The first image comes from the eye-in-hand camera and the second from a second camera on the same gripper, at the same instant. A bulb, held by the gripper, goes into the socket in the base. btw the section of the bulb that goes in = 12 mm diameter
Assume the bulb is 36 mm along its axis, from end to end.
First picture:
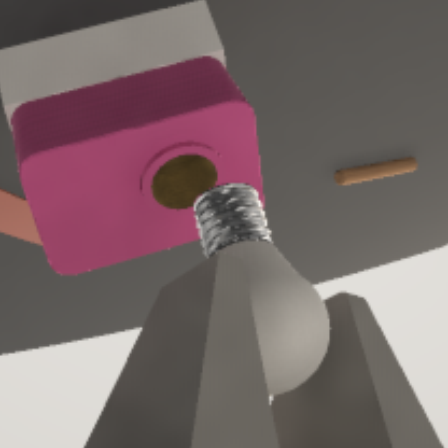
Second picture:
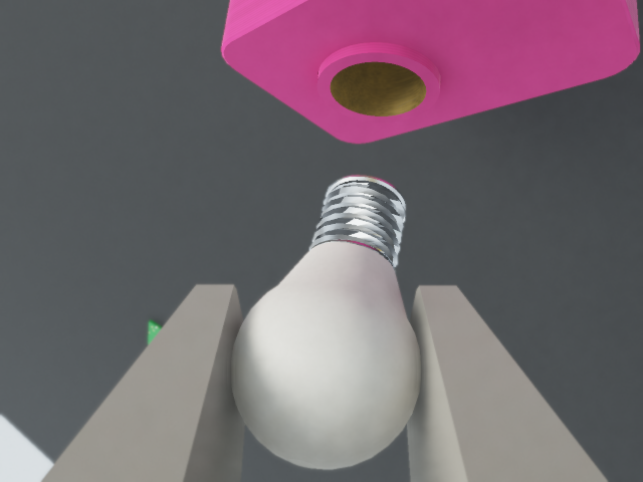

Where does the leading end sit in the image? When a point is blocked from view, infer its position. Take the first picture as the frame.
[224, 198]

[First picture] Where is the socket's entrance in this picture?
[184, 182]

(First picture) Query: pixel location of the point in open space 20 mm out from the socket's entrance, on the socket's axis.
[216, 248]

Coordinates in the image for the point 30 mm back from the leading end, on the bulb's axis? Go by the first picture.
[269, 354]

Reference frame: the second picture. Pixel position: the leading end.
[366, 201]

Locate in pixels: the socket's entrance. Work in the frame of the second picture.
[377, 91]

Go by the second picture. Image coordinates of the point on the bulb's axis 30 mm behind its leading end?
[317, 403]

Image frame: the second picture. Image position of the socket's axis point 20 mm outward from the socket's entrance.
[366, 227]

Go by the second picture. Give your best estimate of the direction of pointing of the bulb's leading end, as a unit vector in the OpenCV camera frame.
[0.22, -0.80, 0.56]

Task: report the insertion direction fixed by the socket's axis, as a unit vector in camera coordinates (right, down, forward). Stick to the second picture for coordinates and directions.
[0.10, -0.96, 0.27]

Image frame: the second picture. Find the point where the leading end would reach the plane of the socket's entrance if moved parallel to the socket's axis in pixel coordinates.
[373, 116]

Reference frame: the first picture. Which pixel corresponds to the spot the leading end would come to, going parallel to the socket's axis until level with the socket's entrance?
[201, 155]

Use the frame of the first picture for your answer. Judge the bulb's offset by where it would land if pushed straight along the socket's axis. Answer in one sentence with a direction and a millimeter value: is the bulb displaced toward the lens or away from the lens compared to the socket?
It is displaced 4.1 mm toward the lens.

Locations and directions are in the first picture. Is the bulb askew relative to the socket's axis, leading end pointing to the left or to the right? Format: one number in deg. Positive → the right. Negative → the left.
10

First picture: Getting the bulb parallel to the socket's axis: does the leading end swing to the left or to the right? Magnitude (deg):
Left, 10°

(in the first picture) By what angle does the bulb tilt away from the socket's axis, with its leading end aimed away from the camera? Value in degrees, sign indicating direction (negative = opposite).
-18

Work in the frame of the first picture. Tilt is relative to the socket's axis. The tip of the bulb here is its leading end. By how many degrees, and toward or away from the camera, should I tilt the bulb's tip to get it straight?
18 degrees, away from the camera.

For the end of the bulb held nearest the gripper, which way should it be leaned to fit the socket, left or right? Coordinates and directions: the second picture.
right
